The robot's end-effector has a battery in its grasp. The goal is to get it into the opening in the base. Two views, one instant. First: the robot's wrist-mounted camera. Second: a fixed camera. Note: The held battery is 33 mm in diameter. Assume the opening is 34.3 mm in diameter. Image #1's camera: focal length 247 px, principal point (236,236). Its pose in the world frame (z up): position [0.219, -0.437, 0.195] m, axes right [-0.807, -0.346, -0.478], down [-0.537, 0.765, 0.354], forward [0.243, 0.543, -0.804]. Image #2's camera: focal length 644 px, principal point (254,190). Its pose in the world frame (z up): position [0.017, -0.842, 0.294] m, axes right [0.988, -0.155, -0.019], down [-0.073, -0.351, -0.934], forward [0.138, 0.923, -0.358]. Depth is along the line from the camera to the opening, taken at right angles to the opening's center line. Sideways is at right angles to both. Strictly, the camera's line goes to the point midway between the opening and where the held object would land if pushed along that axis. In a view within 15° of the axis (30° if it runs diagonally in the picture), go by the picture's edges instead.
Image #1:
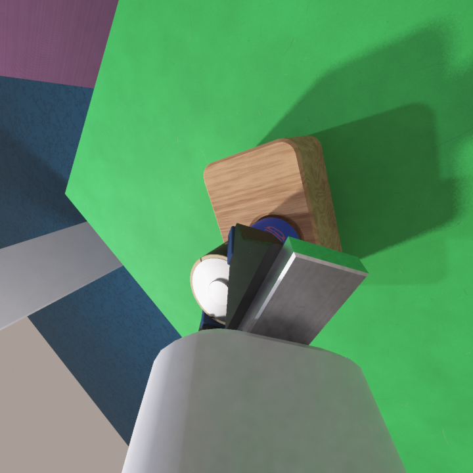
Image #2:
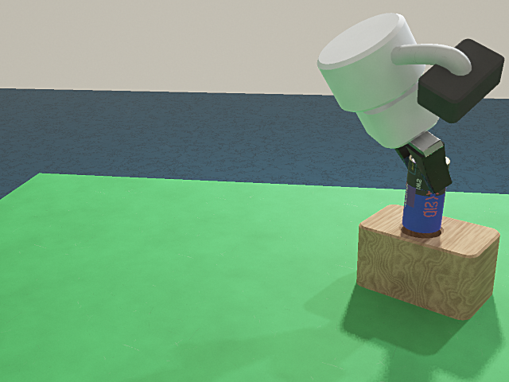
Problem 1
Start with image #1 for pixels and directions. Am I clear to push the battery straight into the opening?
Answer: Not yet. Swing the battery's rear end 3° away from the camera, pivoting on its tip. Move the battery 0.6 mm left and 1.3 mm away from the camera. Then push it straight in.
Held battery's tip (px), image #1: (273,243)
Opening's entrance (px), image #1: (274,241)
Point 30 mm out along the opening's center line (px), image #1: (254,262)
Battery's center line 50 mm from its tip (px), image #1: (234,279)
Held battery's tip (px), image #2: (421,224)
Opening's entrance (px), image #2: (421,228)
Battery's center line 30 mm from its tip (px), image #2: (425,193)
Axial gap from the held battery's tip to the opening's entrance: 4.6 mm
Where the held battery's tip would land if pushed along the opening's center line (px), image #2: (420,229)
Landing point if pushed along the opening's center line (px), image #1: (276,240)

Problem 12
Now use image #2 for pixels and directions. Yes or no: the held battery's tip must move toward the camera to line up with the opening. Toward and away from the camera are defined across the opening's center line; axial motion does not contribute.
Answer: No

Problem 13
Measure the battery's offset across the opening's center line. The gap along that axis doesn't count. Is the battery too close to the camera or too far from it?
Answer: Too close
